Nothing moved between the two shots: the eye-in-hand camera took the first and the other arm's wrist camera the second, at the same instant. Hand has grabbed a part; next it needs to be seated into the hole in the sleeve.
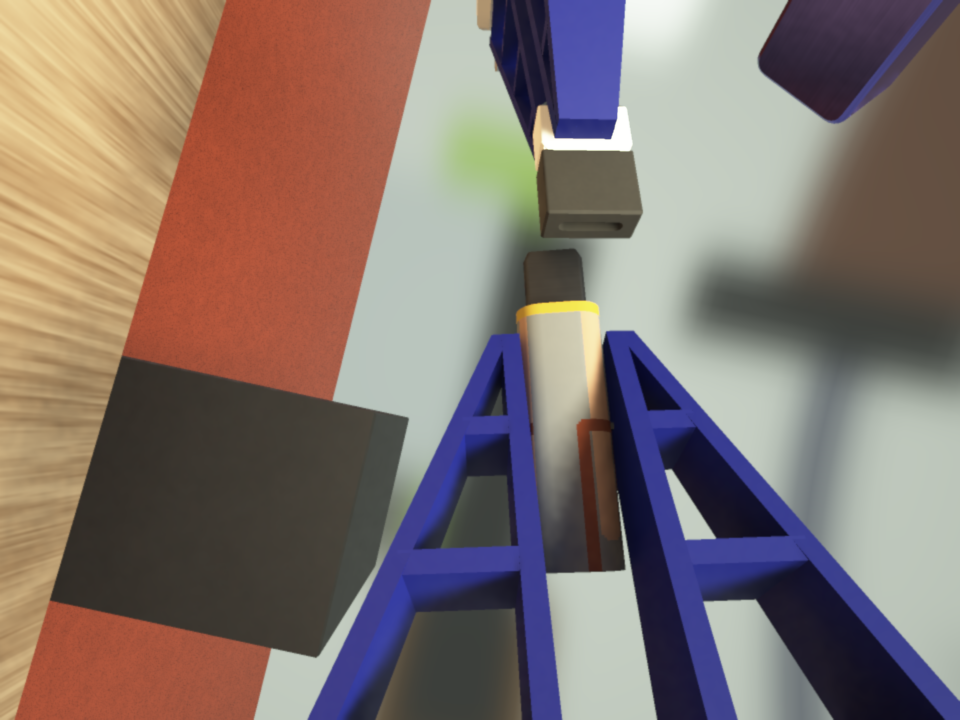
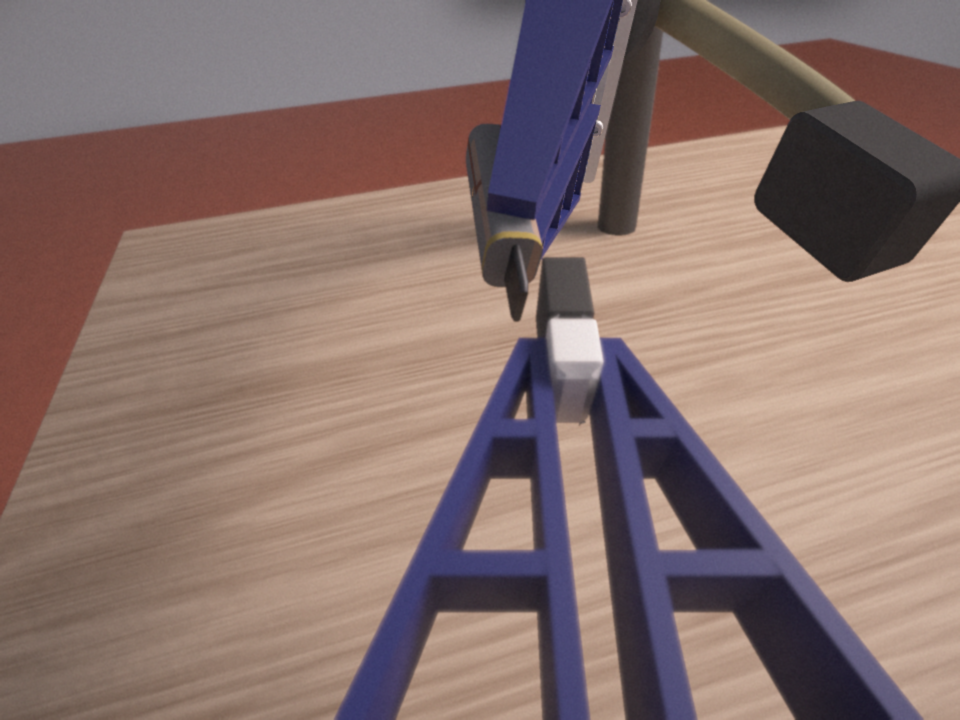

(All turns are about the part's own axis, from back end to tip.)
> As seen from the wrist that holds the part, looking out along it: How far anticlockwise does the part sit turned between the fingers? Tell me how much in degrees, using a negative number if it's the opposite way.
6
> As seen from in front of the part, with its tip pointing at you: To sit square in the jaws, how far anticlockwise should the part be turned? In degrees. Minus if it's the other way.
6
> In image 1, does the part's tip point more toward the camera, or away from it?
away
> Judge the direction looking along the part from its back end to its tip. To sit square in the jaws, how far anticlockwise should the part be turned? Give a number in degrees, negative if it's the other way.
-6
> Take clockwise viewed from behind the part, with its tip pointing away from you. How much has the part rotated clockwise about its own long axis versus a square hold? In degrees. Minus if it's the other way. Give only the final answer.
-6
